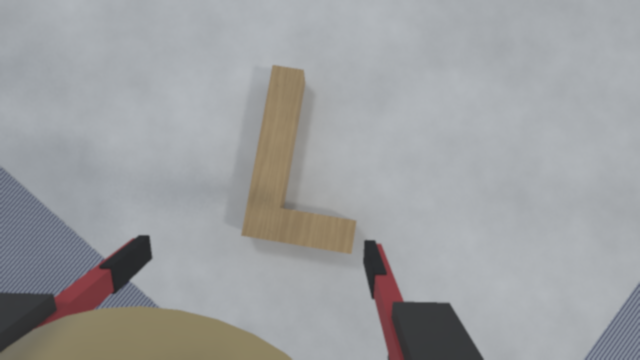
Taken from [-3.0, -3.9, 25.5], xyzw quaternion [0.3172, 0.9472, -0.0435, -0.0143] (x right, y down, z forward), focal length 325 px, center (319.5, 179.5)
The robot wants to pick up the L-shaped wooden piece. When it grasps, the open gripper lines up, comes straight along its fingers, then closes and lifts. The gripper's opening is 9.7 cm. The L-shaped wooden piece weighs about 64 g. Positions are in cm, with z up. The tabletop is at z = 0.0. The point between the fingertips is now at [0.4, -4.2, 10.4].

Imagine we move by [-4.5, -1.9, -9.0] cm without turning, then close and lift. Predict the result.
It's held firmly, and lifts cleanly.

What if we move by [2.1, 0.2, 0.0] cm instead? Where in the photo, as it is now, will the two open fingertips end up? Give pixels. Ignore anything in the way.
[116, 277] and [329, 282]

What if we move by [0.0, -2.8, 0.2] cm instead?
[115, 198] and [326, 202]

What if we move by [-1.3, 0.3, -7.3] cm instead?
[225, 226] and [367, 229]

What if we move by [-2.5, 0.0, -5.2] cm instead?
[227, 213] and [383, 216]

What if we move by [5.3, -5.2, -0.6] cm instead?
[6, 224] and [208, 229]

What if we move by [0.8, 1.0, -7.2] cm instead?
[205, 254] and [348, 258]

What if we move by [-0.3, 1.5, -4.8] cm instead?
[211, 254] and [372, 258]

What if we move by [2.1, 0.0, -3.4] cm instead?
[152, 262] and [326, 266]
